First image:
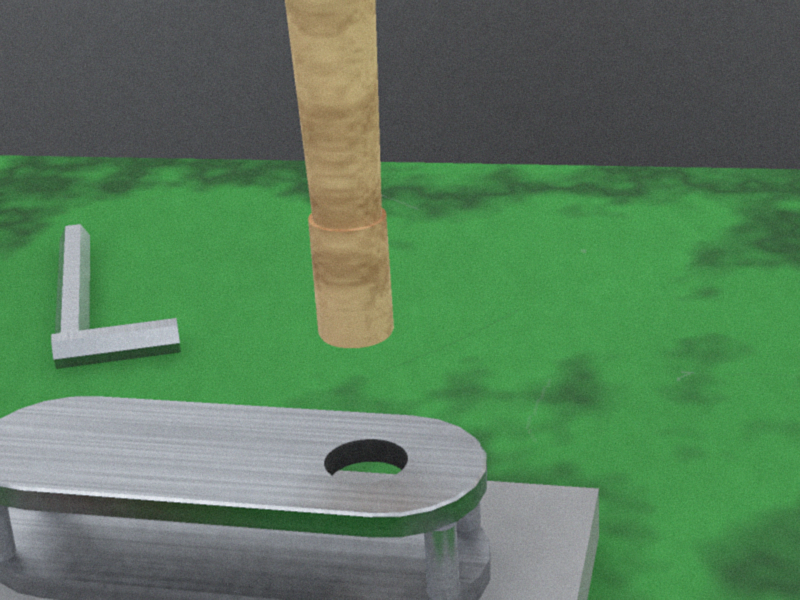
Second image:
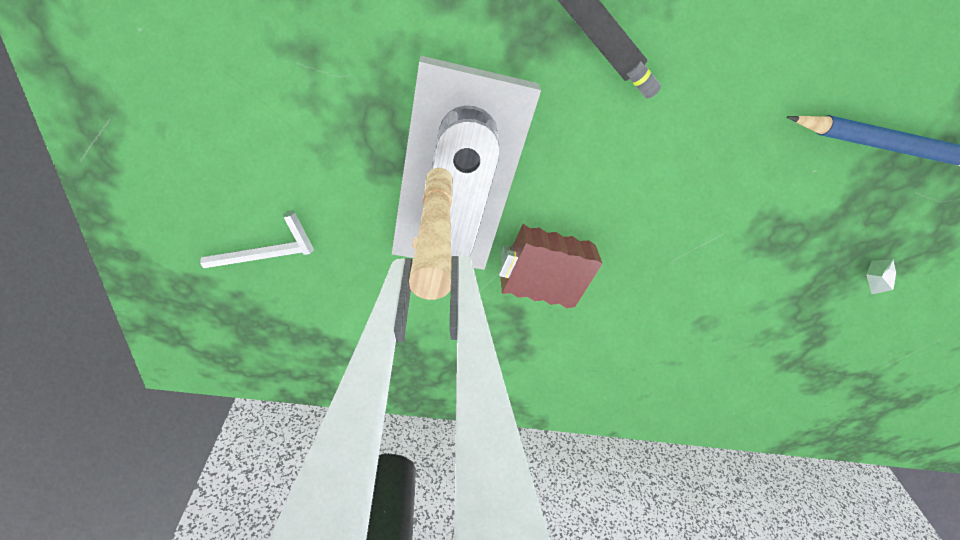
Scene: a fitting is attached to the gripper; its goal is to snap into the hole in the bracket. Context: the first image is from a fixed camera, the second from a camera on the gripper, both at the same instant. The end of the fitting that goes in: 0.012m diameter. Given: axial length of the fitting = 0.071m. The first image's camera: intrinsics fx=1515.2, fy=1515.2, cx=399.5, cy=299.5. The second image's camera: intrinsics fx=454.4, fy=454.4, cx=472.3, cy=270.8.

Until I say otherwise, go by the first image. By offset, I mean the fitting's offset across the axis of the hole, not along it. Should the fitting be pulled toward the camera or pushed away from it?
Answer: pulled
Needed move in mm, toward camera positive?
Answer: 12 mm
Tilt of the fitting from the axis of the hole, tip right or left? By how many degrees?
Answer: 0°
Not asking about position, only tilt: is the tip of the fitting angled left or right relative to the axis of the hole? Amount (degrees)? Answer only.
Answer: 0°
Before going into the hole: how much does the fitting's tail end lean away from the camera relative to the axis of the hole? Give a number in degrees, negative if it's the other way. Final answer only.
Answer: 0
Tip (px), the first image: (356, 331)
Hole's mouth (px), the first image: (366, 460)
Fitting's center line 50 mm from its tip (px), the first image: (332, 23)
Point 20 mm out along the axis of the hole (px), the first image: (357, 346)
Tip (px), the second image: (439, 179)
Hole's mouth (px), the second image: (466, 160)
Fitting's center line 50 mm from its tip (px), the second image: (433, 245)
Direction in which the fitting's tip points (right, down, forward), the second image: [-0.01, -0.64, 0.77]
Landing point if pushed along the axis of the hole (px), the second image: (440, 162)
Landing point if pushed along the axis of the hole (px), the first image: (363, 421)
